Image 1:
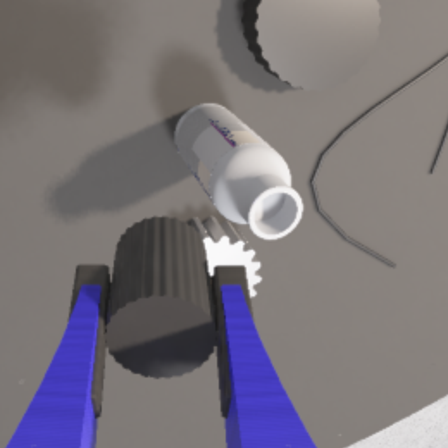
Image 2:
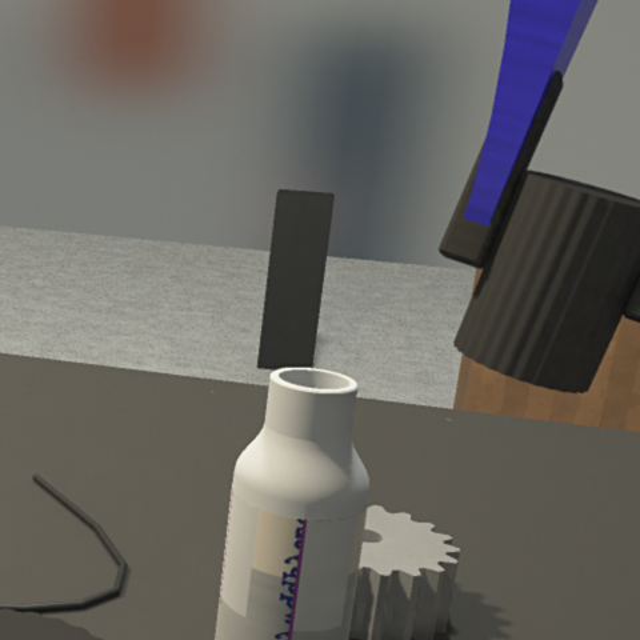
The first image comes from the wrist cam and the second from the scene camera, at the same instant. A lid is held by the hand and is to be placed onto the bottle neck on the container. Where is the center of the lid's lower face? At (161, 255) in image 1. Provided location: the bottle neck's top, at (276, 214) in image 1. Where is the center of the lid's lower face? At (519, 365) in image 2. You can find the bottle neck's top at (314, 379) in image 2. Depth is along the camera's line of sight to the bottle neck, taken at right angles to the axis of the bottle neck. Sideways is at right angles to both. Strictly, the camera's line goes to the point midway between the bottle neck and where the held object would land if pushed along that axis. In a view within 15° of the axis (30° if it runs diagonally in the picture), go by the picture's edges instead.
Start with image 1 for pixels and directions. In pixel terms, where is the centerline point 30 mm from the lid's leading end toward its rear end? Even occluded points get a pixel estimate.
(161, 334)

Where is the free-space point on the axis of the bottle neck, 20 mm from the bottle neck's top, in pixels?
(306, 248)

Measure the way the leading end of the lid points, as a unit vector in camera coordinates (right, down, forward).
[0.00, -0.37, 0.93]

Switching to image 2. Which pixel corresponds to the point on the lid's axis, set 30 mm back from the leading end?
(590, 200)

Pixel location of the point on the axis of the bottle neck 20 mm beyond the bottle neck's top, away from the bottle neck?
(327, 275)

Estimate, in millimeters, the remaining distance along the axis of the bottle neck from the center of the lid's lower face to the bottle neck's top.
8.6 mm

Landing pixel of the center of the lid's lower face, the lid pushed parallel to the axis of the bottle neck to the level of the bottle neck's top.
(511, 411)

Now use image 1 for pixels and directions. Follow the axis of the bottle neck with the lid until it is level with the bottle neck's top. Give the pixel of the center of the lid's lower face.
(154, 239)

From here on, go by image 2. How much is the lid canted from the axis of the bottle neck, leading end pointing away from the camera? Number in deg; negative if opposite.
0

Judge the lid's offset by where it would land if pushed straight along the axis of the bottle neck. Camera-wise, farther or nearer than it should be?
Nearer

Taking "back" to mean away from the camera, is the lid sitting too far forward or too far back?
too far forward
